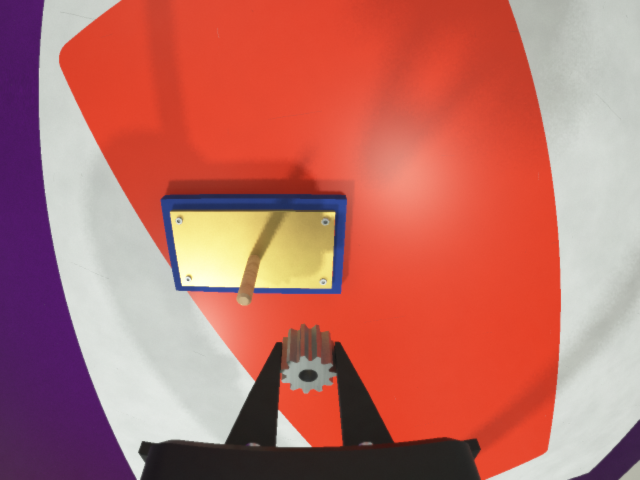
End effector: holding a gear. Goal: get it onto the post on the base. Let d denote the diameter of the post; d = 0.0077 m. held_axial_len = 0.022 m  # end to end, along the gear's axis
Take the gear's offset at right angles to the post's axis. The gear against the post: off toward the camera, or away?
away
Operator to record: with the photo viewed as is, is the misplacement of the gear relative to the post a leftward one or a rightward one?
Rightward
